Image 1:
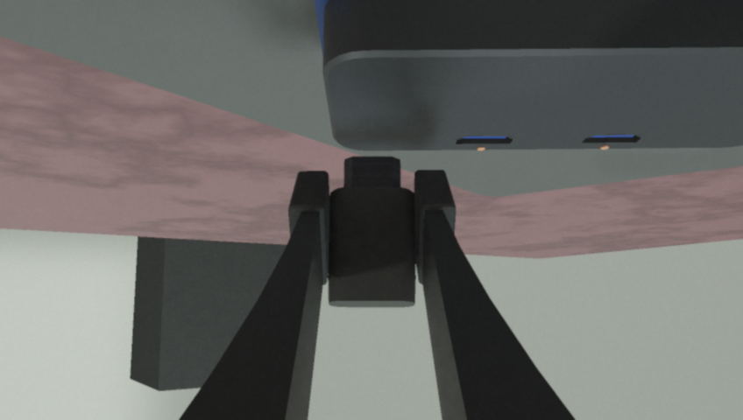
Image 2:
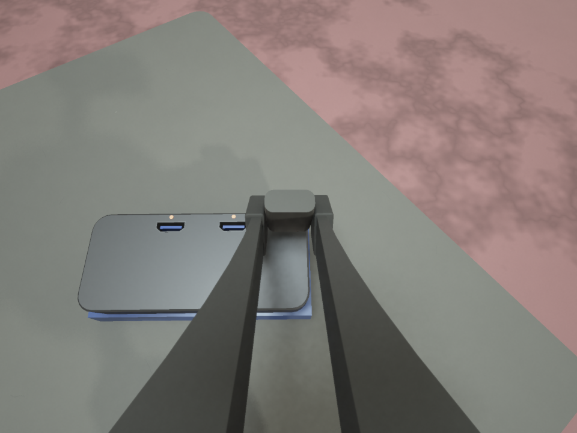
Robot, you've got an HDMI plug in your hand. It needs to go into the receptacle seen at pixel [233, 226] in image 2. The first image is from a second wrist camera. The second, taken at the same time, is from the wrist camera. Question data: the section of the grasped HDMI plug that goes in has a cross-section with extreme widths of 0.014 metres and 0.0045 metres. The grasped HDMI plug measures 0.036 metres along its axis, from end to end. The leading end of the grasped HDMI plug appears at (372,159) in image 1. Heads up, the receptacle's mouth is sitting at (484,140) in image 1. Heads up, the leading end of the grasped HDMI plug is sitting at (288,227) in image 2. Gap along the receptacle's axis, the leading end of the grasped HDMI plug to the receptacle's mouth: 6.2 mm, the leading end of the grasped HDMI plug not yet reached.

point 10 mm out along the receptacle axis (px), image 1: (487,176)
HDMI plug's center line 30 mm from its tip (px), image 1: (371,278)
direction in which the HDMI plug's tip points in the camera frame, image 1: [0.00, -0.95, 0.31]
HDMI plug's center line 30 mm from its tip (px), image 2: (289,206)
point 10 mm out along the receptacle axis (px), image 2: (229,219)
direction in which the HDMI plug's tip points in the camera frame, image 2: [-0.01, 0.32, 0.95]
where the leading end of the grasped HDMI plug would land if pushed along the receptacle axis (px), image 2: (288,231)
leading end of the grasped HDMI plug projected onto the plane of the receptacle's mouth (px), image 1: (372,136)
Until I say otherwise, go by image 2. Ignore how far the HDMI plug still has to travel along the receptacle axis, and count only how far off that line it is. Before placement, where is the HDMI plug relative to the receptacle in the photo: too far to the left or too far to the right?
It's too far to the right.
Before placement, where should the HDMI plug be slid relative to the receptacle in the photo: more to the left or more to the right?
It should be slid more to the left.
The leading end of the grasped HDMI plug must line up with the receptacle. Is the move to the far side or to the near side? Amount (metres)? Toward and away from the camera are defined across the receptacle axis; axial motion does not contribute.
far side, 0.0106 m
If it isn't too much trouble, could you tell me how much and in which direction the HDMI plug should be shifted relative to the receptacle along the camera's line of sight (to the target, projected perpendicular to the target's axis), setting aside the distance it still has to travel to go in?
10.6 mm away from the camera
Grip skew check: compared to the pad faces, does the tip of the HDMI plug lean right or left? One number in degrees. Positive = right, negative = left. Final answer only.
-0.8
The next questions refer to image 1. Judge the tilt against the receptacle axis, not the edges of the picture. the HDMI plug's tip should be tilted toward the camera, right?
yes
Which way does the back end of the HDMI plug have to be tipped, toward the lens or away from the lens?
Away from the lens
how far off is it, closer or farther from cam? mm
closer, 6.3 mm
